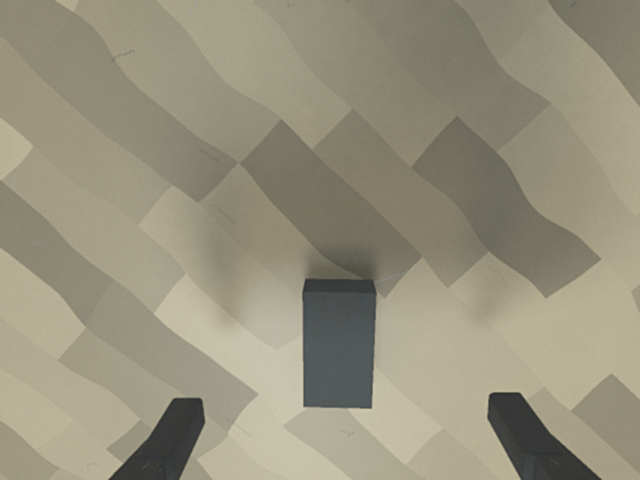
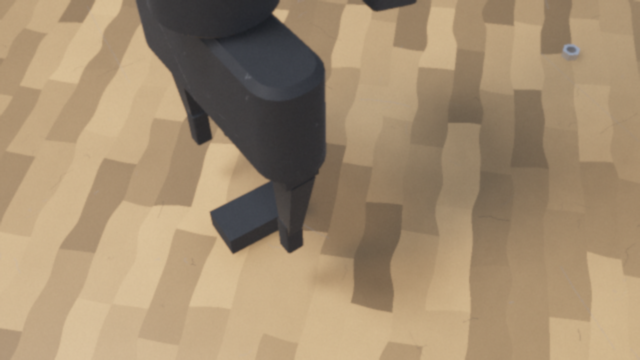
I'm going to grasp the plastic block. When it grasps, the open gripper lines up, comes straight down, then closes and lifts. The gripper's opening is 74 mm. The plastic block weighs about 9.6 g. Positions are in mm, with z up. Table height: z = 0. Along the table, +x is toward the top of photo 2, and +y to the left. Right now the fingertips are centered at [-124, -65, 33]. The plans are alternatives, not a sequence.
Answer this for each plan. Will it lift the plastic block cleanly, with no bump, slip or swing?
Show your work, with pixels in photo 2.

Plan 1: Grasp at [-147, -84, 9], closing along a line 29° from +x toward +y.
Open fingertips: [251, 203] and [320, 312]
Their height above the table: 9 mm
Way in: a finger hits the plastic block at [256, 197].
Answer: No.

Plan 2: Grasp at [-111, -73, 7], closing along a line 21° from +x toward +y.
Open fingertips: [244, 150] and [289, 253]
Their height above the table: 7 mm
Way in: clear.
The fingers overlap it by 5 mm from their tips.
Width at the pads: 24 mm
Once gripped, the pads press on it about 15° from head-on.
Weight: about 9.6 g
Center of mass: [254, 215], 9 mm horizontally from the middle of where it's gripped
The pads can hold that.
Answer: Yes.

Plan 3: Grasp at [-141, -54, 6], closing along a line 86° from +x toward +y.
Open fingertips: [154, 246] and [299, 252]
Their height above the table: 6 mm
Way in: clear.
The fingers overlap it by 6 mm from their tips.
They meet a corner or a slope.
That's too steep for friction to hold.
Answer: No.

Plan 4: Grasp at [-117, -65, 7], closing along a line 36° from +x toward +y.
Open fingertips: [214, 165] and [290, 256]
Their height above the table: 7 mm
Way in: clear.
The fingers overlap it by 4 mm from their tips.
Width at the pads: 22 mm
Once gripped, the pads press on it head-on.
Weight: about 9.6 g
Center of mass: [254, 215], 0 mm horizontally from the middle of where it's gripped
The pads can hold that.
Answer: Yes.

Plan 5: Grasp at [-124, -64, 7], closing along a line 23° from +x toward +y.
Open fingertips: [225, 169] and [272, 275]
Their height above the table: 7 mm
Way in: clear.
The fingers overlap it by 5 mm from their tips.
Width at the pads: 23 mm
Once gripped, the pads press on it about 10° from head-on.
Weight: about 9.6 g
Center of mass: [254, 215], 4 mm horizontally from the middle of where it's gripped
The pads can hold that.
Answer: Yes.

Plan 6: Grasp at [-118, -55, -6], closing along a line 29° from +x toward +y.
Open fingertips: [205, 179] and [264, 276]
Their height above the table: -6 mm
Way in: a finger hits the table at [270, 268].
Answer: No.

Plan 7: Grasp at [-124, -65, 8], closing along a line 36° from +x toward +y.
Open fingertips: [212, 173] and [289, 266]
Their height above the table: 8 mm
Way in: clear.
The fingers overlap it by 4 mm from their tips.
Width at the pads: 22 mm
Once gripped, the pads press on it head-on.
Weight: about 9.6 g
Center of mass: [254, 215], 4 mm horizontally from the middle of where it's gripped
The pads can hold that.
Answer: Yes.

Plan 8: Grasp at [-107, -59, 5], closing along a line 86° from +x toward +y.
Open fingertips: [173, 193] and [310, 199]
Their height above the table: 5 mm
Way in: clear.
The fingers overlap it by 7 mm from their tips.
They meet a corner or a slope.
That's too steep for friction to hold.
Answer: No.
